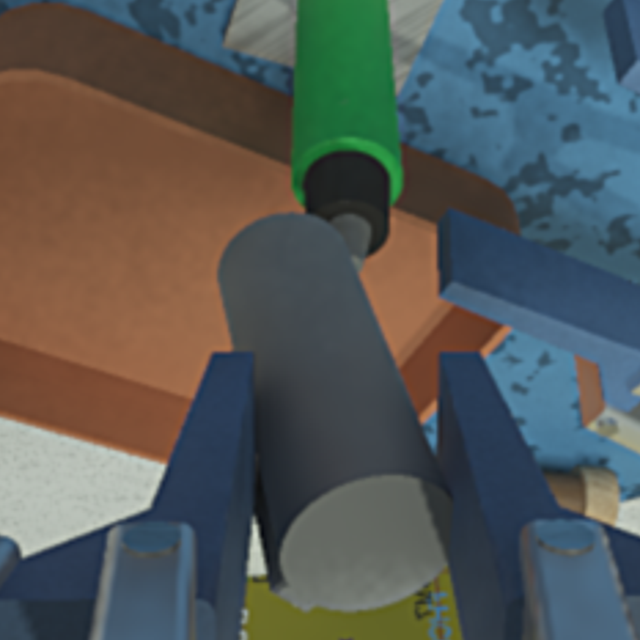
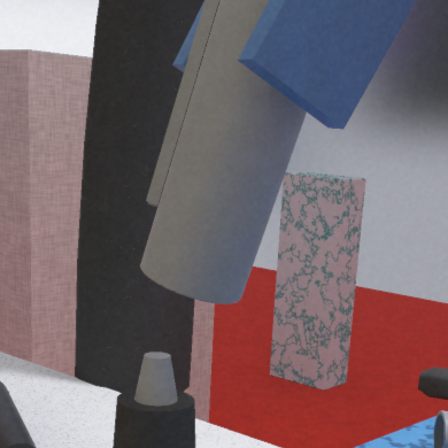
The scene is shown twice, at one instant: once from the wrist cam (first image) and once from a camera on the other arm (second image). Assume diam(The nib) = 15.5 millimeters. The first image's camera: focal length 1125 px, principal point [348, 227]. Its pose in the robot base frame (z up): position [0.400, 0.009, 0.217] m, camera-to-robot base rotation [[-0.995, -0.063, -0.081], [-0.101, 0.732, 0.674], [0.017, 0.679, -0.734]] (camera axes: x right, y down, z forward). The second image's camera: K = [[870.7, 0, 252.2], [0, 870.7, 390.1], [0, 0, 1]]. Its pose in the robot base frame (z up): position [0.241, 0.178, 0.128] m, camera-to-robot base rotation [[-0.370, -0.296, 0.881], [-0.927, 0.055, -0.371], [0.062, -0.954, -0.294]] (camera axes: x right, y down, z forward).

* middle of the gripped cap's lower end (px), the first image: [283, 269]
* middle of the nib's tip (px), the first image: [348, 266]
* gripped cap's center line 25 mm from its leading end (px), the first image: [317, 373]
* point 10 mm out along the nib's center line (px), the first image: [349, 311]
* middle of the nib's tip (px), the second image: [157, 355]
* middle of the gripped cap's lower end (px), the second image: [190, 282]
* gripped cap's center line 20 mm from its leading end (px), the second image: [224, 180]
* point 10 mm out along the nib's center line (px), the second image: [159, 299]
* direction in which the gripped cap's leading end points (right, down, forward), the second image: [-0.33, 0.87, 0.36]
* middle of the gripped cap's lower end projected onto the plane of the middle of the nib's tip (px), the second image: [188, 338]
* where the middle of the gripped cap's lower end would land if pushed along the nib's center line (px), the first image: [285, 219]
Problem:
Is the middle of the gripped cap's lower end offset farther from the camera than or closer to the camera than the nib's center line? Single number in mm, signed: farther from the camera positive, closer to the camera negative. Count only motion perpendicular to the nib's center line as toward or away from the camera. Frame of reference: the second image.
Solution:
13.0
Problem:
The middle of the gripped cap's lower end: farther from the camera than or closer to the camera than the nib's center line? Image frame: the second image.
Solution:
farther
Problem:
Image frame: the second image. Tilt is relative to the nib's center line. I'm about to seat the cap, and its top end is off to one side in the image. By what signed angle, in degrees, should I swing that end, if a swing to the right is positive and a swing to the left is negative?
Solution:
-15°
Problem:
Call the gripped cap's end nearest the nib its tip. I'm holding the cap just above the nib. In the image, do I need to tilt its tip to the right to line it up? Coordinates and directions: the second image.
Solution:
Yes
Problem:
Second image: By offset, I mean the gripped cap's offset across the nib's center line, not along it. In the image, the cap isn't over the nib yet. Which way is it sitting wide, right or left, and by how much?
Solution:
Right, 5.6 mm
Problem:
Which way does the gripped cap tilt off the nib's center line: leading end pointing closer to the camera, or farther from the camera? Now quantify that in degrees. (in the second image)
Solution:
7° farther
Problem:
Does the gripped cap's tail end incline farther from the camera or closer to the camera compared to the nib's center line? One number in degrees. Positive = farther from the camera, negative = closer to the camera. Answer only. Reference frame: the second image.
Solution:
-7
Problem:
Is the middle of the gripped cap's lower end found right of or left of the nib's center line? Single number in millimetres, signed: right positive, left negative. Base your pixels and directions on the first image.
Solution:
-10.0
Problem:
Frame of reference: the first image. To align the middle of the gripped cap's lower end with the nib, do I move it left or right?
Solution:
right
